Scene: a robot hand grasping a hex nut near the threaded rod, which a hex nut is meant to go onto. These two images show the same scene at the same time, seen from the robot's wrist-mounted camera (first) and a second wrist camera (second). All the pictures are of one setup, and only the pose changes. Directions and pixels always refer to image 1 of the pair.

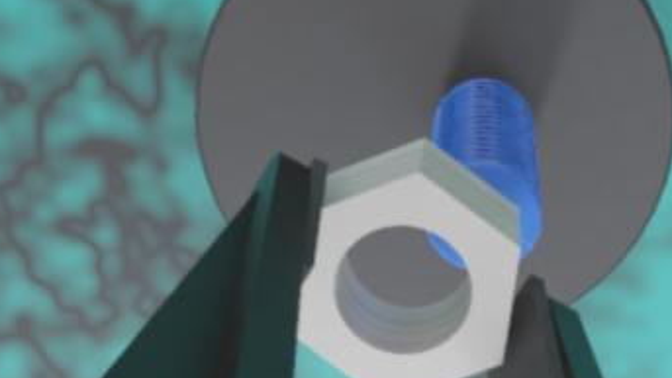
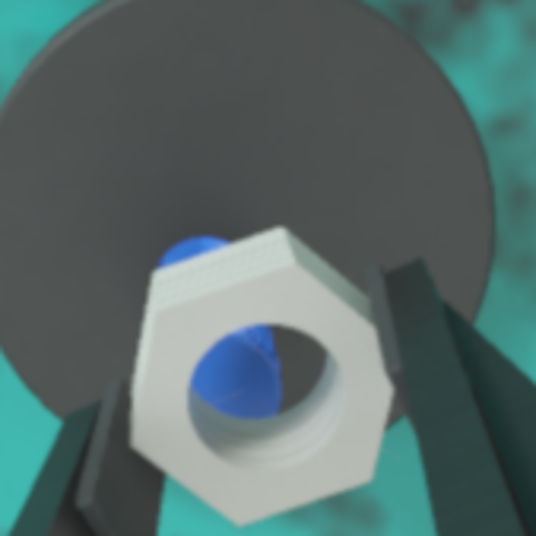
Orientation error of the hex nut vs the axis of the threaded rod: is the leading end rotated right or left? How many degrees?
right, 1°
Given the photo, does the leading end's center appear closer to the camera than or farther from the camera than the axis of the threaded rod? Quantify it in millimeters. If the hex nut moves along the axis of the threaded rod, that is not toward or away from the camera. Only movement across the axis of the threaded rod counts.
farther, 2 mm
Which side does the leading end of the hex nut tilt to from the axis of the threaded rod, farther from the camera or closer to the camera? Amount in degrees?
0°
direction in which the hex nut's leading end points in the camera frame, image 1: [0.08, -0.25, 0.97]
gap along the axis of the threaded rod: 8 mm

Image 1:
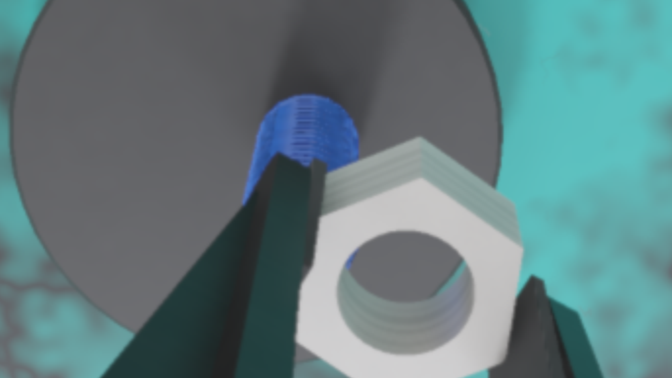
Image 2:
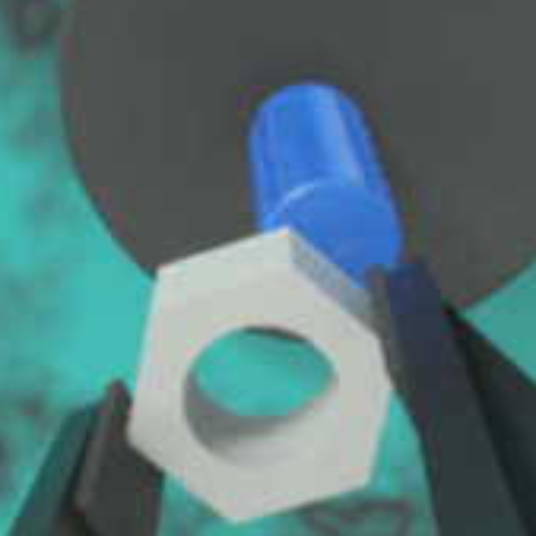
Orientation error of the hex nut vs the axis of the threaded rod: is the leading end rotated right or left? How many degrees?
right, 2°
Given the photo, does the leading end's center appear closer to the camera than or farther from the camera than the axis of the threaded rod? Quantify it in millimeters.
0 mm
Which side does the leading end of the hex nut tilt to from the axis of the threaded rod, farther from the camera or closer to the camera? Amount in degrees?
closer, 4°
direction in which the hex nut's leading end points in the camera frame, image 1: [0.01, -0.30, 0.95]
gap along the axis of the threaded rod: 3 mm
